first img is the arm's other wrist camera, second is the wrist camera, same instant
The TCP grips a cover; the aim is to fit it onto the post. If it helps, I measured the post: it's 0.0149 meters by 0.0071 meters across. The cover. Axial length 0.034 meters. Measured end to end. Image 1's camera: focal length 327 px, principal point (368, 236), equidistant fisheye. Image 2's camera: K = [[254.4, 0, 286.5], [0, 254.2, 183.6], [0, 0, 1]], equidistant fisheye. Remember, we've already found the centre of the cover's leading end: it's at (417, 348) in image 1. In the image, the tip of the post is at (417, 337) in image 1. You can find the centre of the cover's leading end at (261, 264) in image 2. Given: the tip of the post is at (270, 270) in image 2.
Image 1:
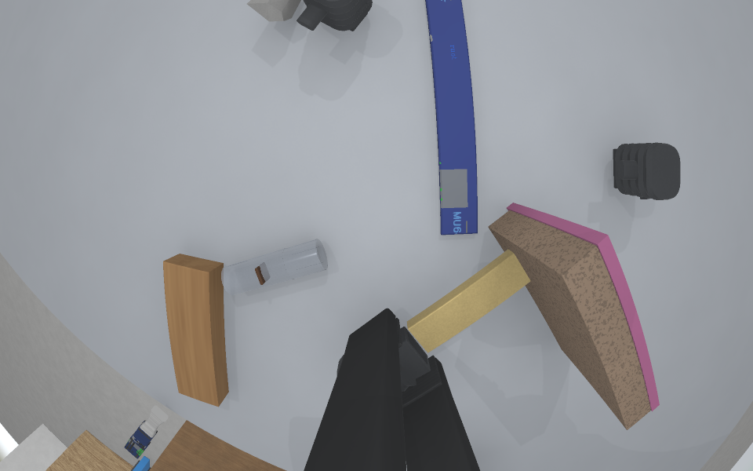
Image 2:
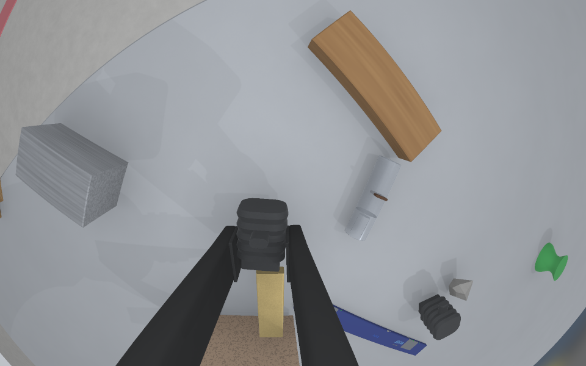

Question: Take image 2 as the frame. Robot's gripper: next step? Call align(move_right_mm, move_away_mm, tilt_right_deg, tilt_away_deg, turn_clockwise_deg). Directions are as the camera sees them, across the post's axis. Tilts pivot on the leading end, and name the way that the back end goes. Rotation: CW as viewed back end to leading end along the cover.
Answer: align(4.8, -0.5, -3, 0, -3)

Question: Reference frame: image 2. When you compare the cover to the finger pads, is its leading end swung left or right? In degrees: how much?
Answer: 5° left
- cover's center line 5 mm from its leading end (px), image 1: (407, 354)
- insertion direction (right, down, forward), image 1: [0.79, -0.59, -0.18]
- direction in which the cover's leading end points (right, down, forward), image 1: [0.82, -0.55, -0.17]
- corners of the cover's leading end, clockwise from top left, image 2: (244, 257), (279, 260), (279, 272), (240, 269)
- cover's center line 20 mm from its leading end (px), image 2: (262, 231)
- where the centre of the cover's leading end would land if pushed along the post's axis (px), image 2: (261, 269)
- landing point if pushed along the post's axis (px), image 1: (423, 344)
